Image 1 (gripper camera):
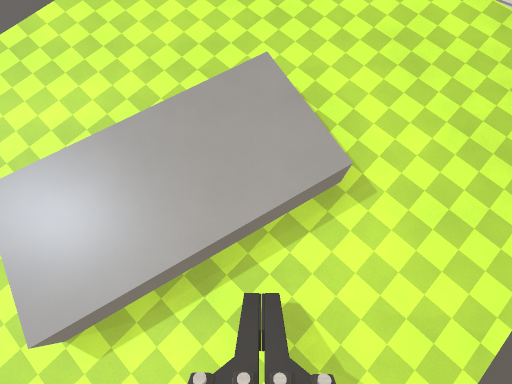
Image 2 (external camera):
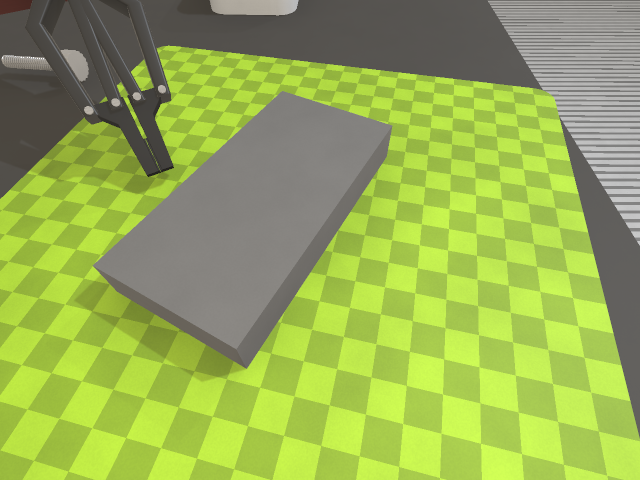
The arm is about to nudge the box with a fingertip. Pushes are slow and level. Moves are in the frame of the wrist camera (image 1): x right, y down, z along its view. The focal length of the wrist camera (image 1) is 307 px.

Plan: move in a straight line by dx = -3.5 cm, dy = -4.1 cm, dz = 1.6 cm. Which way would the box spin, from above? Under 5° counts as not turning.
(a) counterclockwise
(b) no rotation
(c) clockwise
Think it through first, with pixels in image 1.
The push goes from (261, 303) to (196, 215).
In image 1, it goes mostly up.
The center of mass is at (174, 184).
The push's line passes through the center of mass.
Pushing up, through the center of mass, slides it with almost no turn.
Answer: b
